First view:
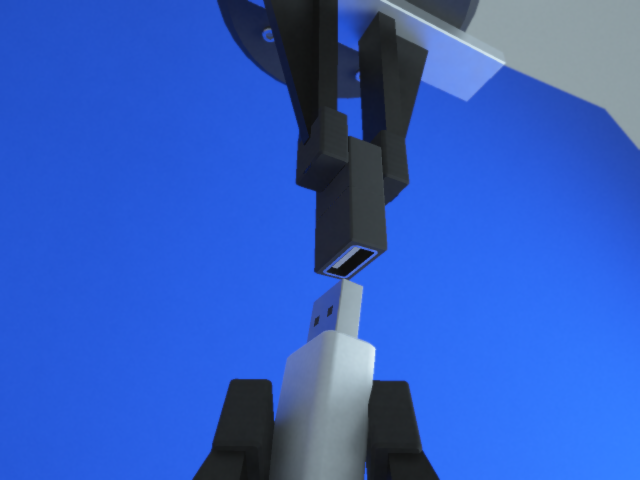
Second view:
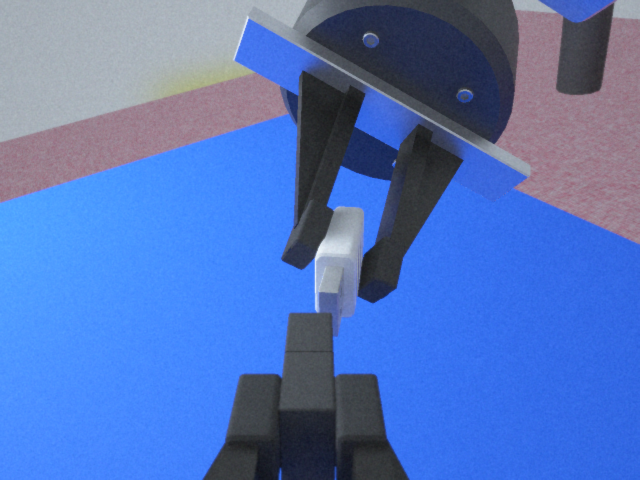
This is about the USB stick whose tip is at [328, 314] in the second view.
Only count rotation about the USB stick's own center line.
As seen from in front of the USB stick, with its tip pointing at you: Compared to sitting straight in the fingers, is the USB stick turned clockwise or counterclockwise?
Counterclockwise
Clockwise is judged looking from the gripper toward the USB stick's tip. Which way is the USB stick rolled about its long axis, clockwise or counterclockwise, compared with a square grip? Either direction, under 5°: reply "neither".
Clockwise
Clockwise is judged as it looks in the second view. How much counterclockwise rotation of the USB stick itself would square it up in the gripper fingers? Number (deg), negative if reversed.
-29
